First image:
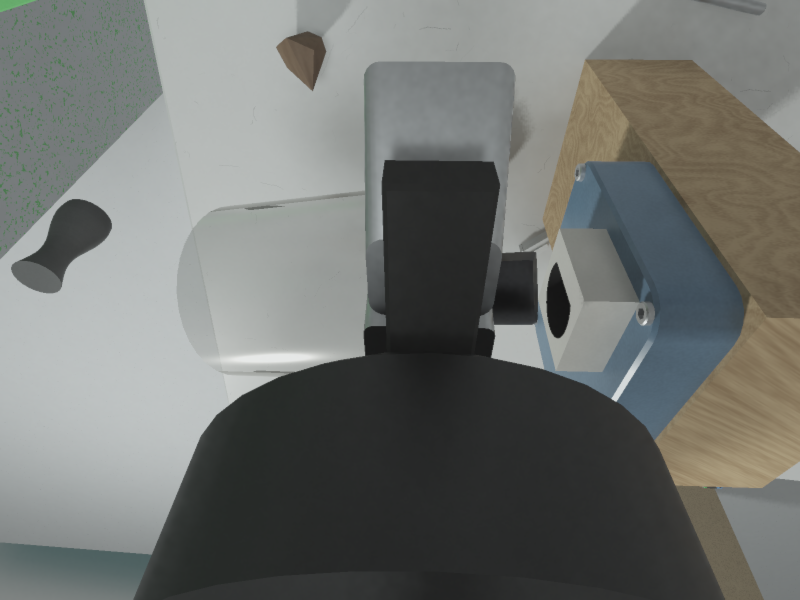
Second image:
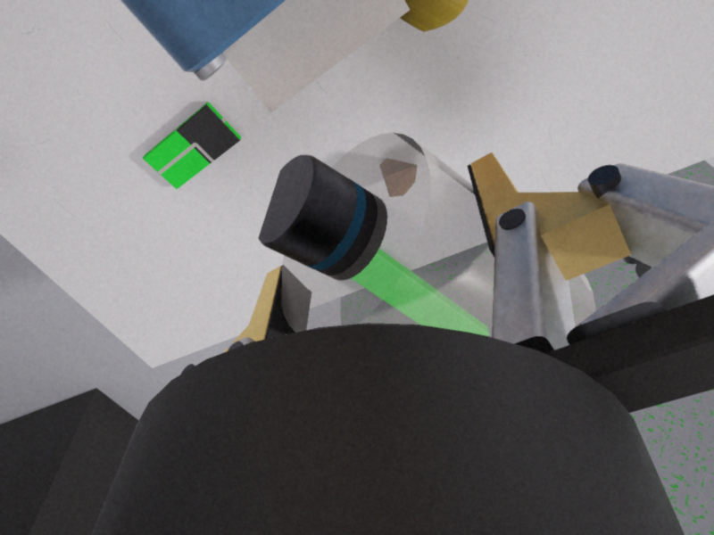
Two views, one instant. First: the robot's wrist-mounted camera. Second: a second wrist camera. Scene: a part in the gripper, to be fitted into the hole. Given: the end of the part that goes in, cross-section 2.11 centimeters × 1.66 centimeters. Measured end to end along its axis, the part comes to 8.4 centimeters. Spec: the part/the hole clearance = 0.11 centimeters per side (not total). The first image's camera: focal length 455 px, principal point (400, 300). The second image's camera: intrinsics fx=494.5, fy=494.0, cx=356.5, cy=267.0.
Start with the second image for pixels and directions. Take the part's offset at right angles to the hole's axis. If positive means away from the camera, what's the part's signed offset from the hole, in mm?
-10.3 mm
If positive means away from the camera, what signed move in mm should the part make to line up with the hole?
+10.3 mm
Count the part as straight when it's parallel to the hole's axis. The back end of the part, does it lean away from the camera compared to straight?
Yes
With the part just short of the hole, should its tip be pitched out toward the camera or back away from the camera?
Back away from the camera
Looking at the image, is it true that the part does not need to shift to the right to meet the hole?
No
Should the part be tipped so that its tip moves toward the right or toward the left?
Its tip should move toward the right.
